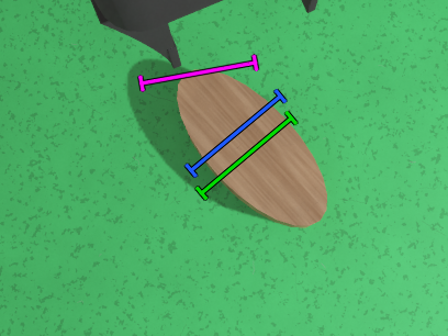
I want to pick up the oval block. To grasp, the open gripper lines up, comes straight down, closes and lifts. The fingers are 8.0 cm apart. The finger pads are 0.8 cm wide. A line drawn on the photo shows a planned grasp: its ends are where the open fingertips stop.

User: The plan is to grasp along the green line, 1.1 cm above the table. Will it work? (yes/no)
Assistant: yes
